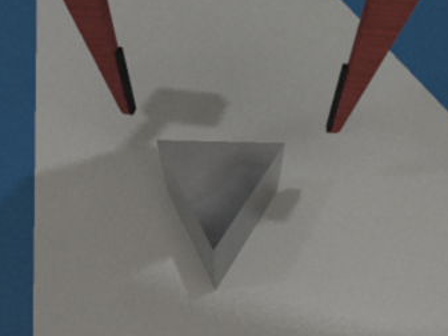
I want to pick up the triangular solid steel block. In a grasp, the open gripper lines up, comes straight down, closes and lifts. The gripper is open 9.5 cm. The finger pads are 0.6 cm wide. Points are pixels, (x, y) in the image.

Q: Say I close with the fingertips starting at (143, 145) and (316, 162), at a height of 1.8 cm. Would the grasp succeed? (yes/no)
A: no
